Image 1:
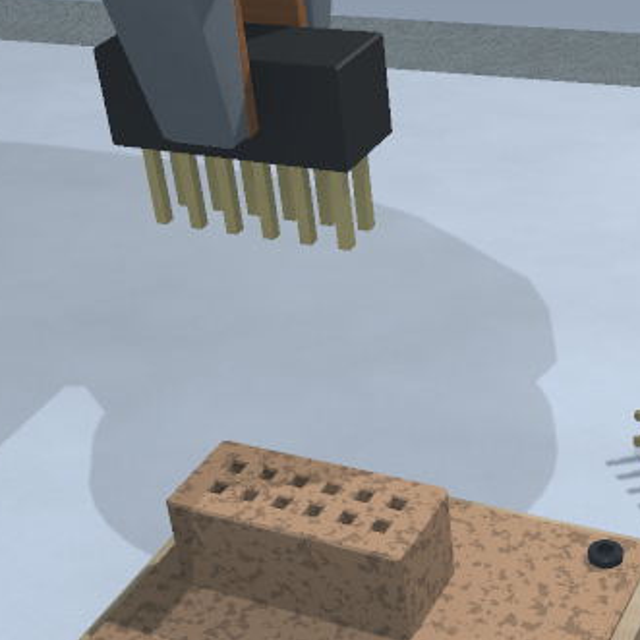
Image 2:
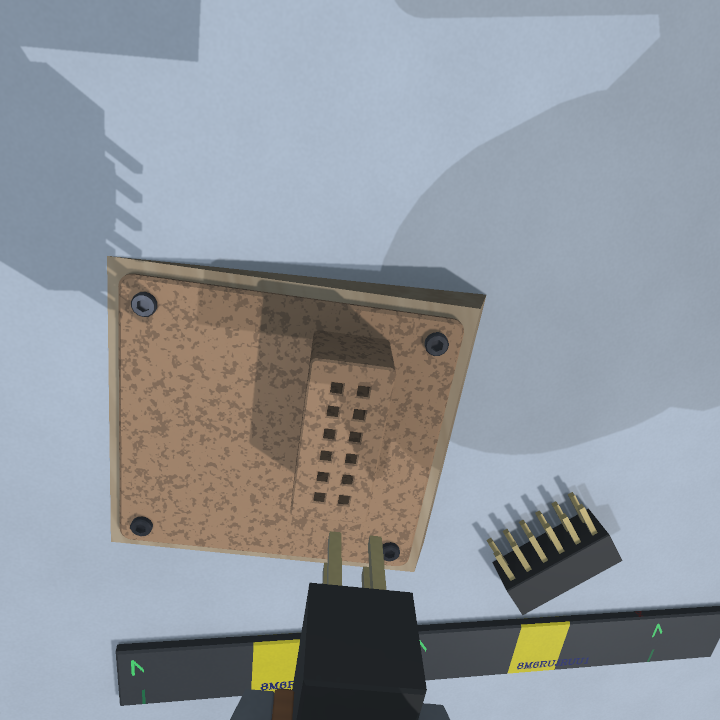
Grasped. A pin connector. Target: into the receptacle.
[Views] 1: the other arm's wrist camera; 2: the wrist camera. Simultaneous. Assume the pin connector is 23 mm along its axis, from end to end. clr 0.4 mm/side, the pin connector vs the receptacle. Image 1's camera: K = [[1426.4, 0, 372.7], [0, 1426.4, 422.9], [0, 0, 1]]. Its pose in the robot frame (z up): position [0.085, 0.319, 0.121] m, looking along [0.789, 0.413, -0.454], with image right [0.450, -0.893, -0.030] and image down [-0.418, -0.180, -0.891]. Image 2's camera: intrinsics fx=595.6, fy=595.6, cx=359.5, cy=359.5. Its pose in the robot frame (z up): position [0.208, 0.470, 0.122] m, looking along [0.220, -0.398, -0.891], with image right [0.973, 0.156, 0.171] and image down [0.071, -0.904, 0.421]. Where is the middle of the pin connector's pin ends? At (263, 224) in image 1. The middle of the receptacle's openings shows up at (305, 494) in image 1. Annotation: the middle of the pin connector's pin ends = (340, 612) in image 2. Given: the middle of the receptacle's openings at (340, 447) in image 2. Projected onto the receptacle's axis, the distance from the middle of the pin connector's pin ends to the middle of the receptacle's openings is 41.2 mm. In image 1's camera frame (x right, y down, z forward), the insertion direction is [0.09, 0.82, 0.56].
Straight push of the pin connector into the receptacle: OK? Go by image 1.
Yes. It's lined up and straight, so slide it straight in.
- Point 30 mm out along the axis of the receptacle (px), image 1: (276, 304)
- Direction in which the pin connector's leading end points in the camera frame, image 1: [0.10, 0.82, 0.56]
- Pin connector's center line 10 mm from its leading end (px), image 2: (340, 679)
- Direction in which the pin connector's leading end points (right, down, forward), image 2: [-0.03, -0.40, 0.91]
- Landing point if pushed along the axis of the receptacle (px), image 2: (340, 447)
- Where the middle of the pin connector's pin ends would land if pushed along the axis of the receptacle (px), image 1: (305, 494)
